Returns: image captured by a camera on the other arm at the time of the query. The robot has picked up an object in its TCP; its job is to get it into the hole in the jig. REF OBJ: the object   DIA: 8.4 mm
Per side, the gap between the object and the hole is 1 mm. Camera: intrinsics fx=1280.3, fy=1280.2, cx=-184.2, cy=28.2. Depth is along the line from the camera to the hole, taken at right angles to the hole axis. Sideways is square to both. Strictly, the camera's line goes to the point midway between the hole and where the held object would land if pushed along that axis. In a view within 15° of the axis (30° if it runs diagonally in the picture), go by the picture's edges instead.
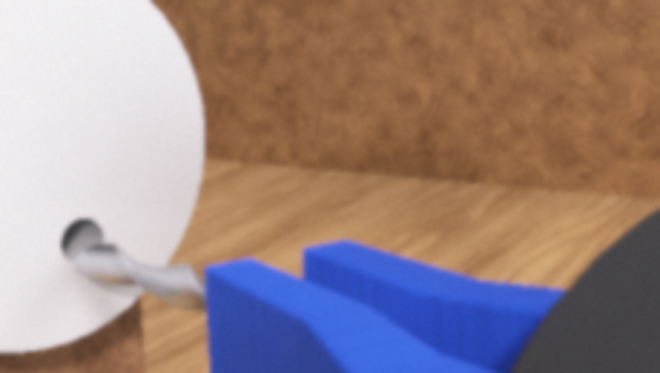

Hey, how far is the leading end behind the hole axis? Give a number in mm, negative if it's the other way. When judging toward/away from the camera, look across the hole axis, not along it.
1.2

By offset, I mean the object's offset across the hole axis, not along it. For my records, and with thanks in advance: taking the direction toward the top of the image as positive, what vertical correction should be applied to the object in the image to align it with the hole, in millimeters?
+2.0 mm

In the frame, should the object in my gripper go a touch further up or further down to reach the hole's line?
up

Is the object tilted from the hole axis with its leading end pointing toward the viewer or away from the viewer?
Toward

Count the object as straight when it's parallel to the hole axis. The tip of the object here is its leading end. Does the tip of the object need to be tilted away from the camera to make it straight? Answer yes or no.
yes

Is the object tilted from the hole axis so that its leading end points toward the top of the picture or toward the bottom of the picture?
Down

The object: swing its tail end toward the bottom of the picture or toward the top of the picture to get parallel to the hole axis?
Down

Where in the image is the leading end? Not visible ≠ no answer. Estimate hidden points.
x=90, y=256

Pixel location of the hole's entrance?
x=82, y=241

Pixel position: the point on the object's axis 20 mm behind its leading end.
x=155, y=277

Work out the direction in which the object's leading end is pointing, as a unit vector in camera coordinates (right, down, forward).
[-0.44, -0.04, 0.90]

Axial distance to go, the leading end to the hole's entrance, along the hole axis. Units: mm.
3.0 mm

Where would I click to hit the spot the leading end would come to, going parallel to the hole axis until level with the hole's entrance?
x=83, y=252

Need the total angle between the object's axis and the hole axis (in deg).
9°
